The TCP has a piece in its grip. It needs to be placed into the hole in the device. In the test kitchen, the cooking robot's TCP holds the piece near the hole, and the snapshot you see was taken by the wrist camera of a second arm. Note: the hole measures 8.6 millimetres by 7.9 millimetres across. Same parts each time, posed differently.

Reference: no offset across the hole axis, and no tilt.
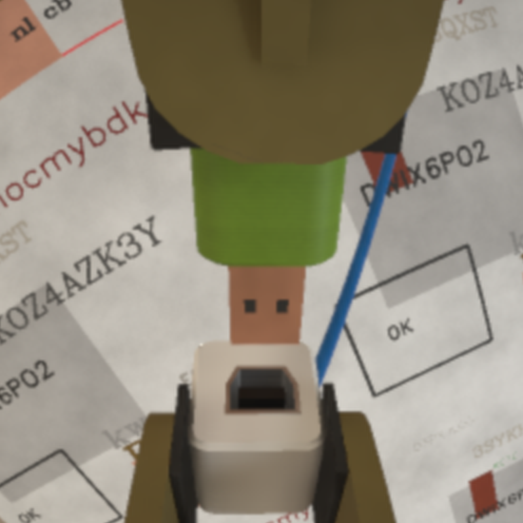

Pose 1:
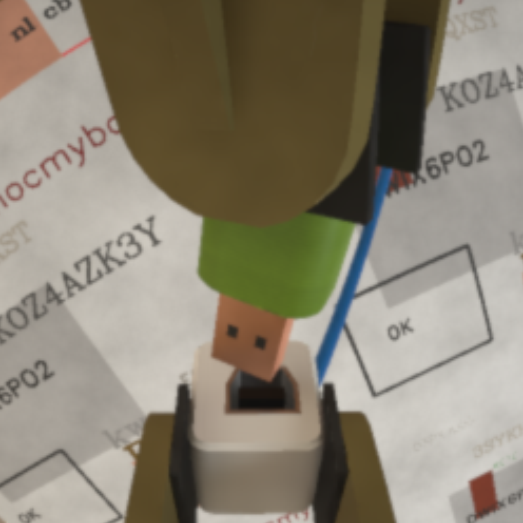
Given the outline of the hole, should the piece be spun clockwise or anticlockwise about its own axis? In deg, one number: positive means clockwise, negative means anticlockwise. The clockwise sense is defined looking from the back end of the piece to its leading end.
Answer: -24

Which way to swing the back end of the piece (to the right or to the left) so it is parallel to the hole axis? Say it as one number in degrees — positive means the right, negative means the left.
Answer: -8

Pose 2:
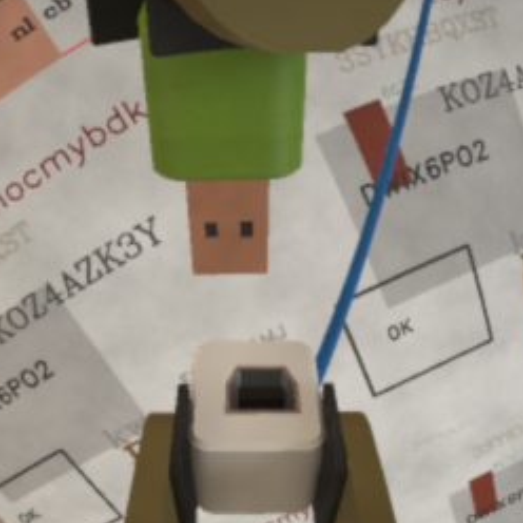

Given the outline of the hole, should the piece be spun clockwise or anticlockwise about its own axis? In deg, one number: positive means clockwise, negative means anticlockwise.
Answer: 0

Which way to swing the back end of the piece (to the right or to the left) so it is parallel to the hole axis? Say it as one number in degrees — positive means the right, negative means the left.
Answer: 0

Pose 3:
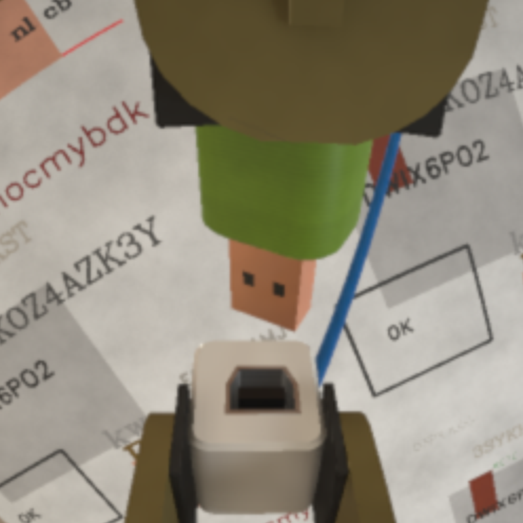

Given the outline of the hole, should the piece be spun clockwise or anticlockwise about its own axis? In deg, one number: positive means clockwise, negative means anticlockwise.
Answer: -28

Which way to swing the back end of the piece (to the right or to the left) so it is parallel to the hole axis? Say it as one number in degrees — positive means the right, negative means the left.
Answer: -1

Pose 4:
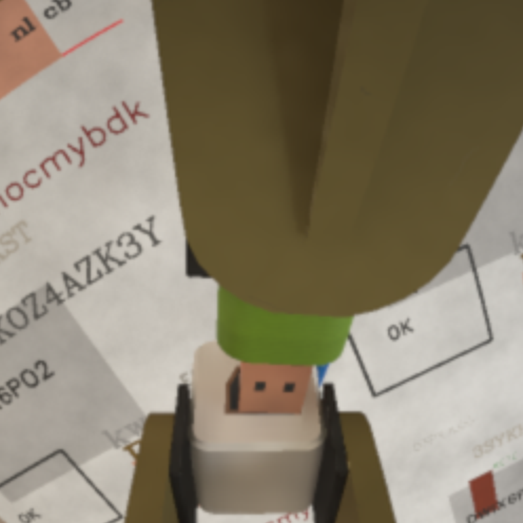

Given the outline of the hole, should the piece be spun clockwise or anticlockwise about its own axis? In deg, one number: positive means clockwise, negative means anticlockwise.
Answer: 0

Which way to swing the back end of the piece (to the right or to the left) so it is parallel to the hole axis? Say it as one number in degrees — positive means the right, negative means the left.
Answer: -4

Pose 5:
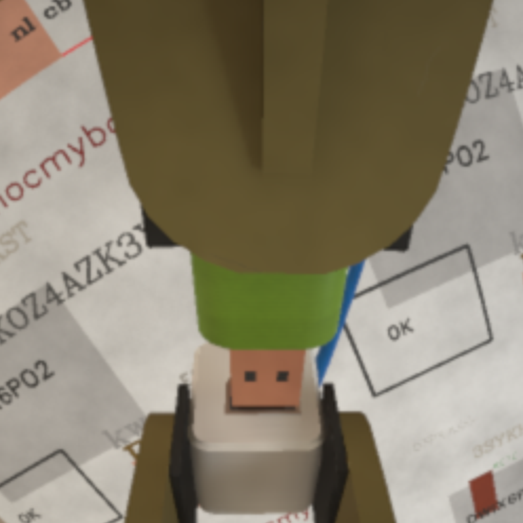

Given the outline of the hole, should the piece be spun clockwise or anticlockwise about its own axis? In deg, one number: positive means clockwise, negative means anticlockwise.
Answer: -1

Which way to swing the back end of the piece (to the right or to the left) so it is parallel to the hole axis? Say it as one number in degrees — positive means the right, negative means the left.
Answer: 0

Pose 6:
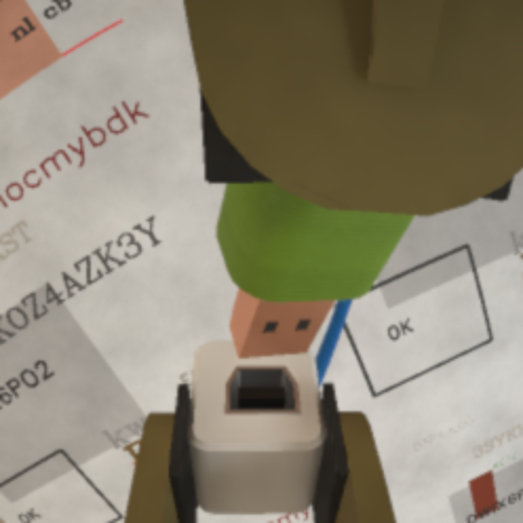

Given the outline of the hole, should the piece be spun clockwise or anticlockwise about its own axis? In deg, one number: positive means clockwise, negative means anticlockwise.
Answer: 15

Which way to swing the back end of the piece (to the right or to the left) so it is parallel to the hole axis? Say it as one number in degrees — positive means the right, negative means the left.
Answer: -13

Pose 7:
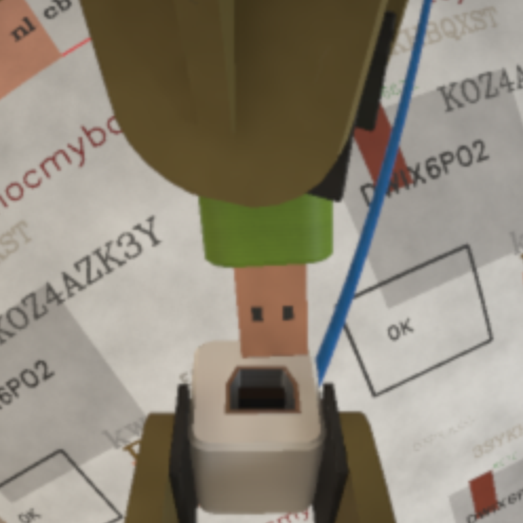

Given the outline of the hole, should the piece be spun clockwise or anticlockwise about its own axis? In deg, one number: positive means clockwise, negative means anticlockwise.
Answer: -2

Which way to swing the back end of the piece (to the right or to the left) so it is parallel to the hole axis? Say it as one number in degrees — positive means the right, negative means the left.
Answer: 5
